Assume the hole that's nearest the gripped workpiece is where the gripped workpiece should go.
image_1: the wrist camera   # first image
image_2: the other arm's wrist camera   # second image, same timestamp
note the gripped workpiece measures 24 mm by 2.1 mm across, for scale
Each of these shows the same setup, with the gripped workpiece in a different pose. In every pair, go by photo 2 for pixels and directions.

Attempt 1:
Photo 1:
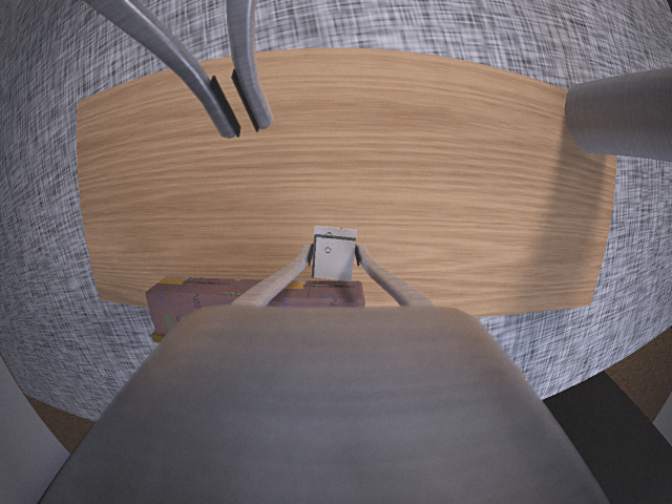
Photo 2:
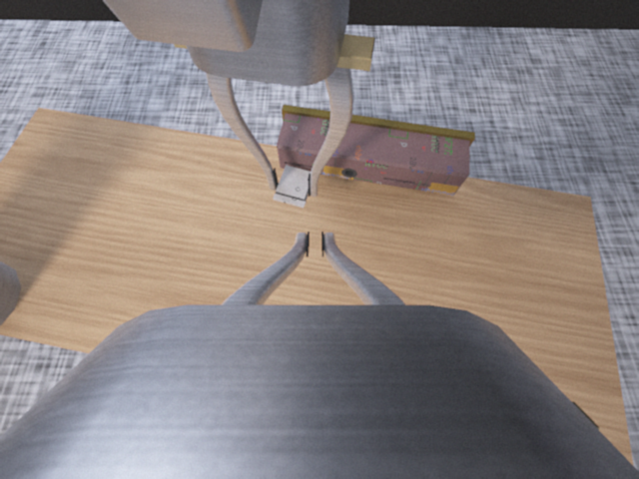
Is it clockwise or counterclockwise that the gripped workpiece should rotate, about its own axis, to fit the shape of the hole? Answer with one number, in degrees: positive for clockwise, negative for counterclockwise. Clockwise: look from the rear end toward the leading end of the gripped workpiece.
-3.0
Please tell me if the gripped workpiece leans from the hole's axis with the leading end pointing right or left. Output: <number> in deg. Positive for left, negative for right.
-5.2
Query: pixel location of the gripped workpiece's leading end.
(300, 169)
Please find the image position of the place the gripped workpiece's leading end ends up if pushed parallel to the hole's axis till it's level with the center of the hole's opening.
(301, 164)
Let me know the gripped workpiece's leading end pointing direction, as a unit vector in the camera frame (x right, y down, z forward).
[0.26, -0.87, 0.41]

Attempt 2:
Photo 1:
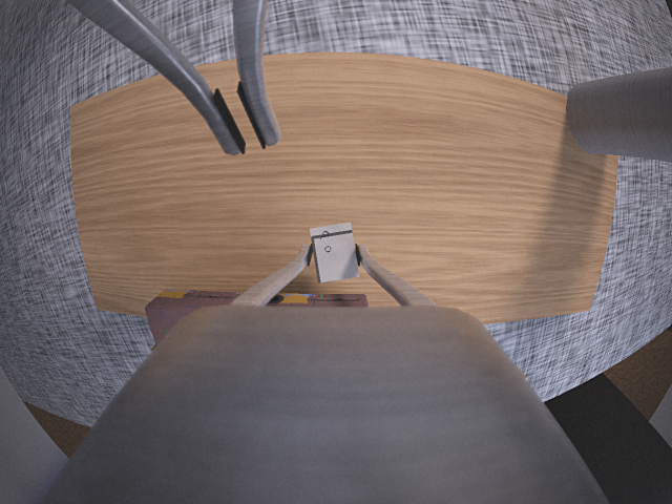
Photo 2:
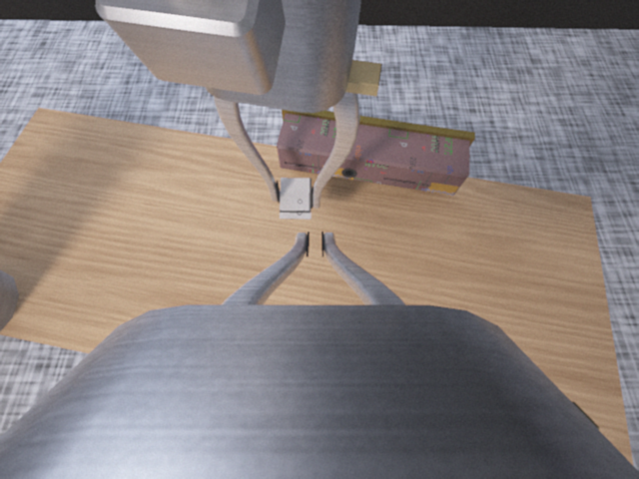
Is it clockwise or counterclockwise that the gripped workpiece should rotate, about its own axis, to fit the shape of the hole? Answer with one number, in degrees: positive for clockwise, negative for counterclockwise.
0.0
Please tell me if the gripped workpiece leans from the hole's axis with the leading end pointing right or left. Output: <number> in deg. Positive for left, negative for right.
11.8
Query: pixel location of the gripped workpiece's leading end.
(296, 178)
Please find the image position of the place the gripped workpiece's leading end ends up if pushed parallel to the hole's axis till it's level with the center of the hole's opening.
(299, 163)
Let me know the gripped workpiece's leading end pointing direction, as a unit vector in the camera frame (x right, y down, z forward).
[0.02, -0.99, 0.11]

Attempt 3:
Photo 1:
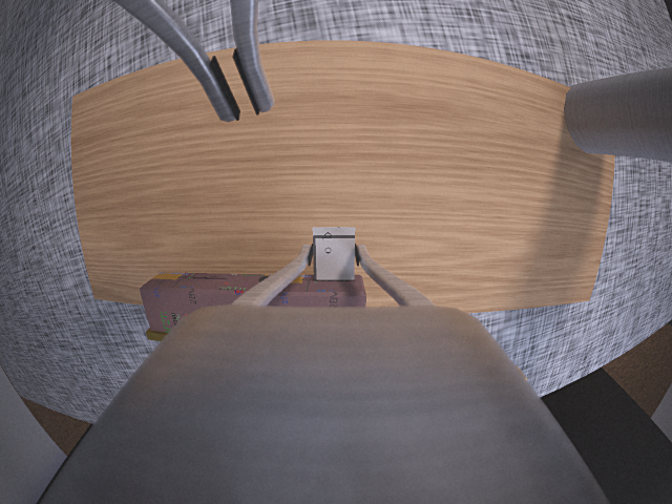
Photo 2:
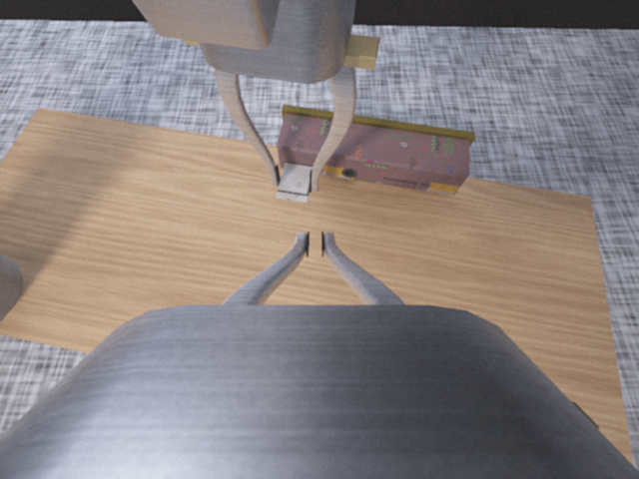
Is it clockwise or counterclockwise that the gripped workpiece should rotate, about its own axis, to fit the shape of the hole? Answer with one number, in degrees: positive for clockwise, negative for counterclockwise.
0.0
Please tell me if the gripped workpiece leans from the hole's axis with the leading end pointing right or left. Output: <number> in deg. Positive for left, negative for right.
0.0
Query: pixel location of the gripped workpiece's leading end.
(299, 165)
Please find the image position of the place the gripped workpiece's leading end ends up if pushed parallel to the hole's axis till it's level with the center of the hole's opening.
(299, 165)
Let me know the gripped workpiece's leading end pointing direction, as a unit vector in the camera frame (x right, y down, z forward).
[0.18, -0.90, 0.39]
